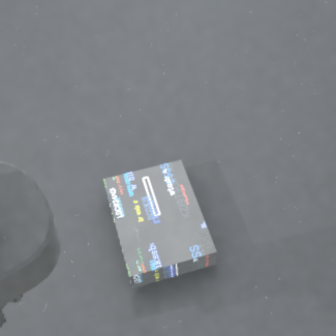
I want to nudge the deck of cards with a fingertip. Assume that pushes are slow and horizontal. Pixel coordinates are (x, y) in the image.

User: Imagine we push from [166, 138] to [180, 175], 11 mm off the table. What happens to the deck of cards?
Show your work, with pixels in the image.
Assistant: In the image, it goes mostly down.
The center of mass is at [158, 220].
The push's line passes right of the center of mass.
Pushing down, right of the center of mass, turns it clockwise.
Answer: It slides, and turns clockwise by about 10° (seen from above).
